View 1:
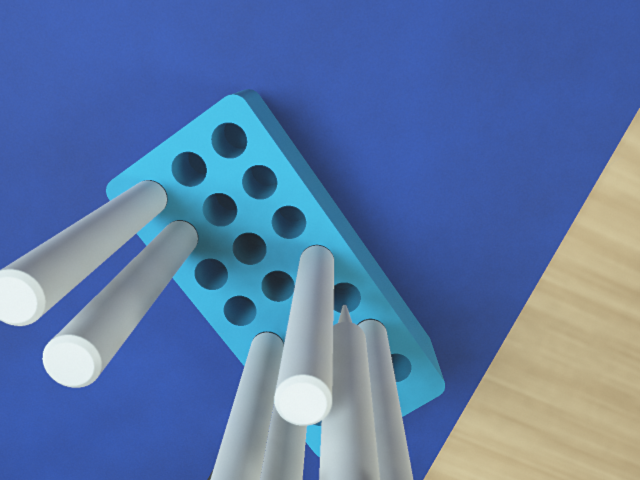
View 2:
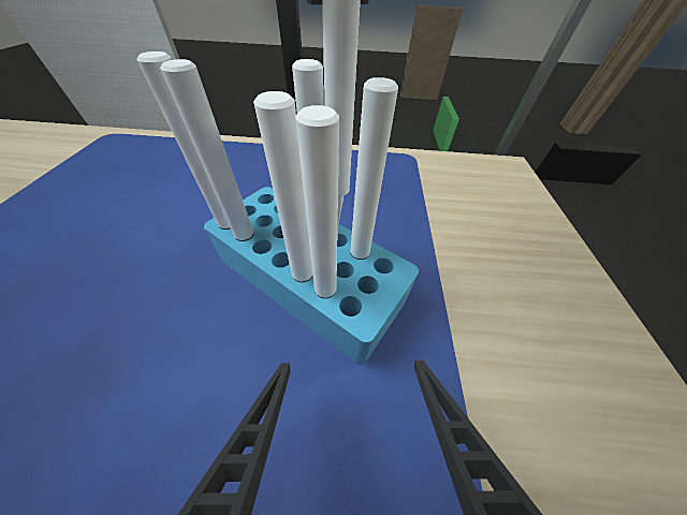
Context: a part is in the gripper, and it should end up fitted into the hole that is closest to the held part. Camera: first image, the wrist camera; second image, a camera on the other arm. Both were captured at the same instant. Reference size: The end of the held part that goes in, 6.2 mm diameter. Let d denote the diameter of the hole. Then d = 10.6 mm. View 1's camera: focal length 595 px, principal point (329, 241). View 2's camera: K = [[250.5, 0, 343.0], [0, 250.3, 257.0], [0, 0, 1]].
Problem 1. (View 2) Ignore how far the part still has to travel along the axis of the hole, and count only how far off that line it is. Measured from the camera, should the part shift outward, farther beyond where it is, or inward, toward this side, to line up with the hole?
Inward

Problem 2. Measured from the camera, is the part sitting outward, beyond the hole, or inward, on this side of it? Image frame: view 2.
Outward
